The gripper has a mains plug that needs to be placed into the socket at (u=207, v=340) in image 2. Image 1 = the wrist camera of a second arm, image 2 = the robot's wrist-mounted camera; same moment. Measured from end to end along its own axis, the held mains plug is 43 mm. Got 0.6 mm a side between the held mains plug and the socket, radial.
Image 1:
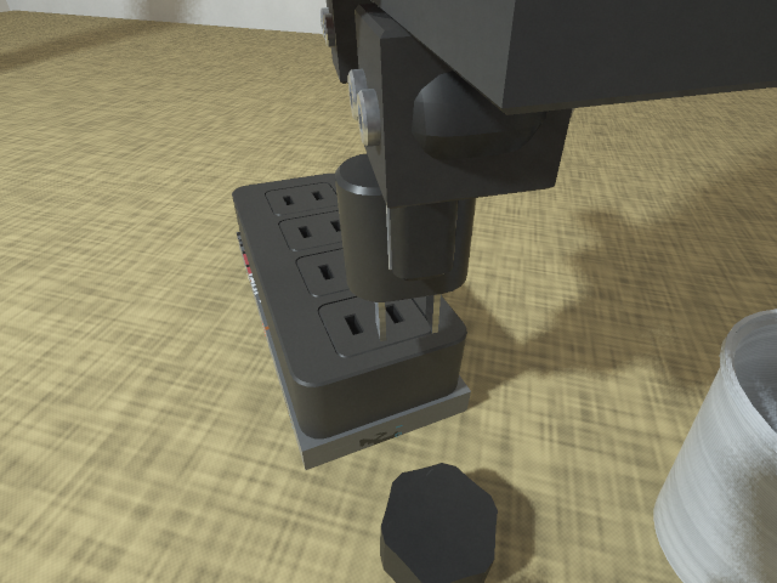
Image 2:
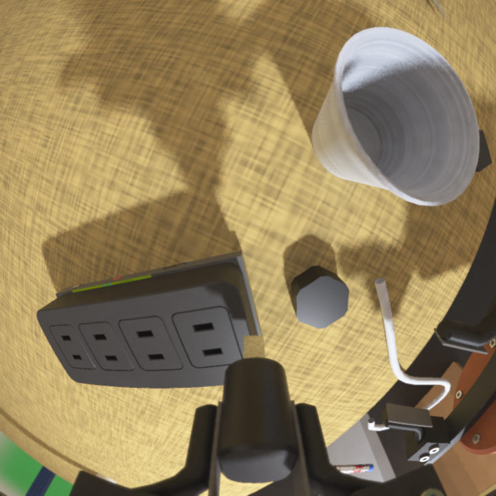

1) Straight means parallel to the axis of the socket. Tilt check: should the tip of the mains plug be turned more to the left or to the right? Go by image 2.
right
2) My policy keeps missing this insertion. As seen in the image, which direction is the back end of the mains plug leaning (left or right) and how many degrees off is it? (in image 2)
Right, 2 degrees
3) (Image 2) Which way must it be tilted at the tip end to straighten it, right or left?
right
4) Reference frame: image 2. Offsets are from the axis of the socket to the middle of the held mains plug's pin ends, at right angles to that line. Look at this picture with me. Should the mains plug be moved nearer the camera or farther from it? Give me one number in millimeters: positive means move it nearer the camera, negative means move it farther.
-7.6 mm
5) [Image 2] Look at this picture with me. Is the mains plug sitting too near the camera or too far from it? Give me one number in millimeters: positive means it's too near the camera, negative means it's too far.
+7.6 mm
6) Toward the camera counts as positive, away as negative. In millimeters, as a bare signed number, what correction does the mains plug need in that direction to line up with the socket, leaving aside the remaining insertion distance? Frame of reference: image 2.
-7.6
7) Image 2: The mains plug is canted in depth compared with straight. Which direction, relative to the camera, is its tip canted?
Toward the camera
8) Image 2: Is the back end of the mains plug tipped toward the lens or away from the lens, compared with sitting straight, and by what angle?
Away from the lens, 3°
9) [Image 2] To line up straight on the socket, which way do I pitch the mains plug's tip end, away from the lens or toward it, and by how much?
Away from the lens, 3°
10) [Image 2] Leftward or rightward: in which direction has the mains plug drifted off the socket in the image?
Rightward
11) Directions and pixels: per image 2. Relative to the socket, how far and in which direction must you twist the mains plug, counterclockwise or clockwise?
Twist it 13° counterclockwise.
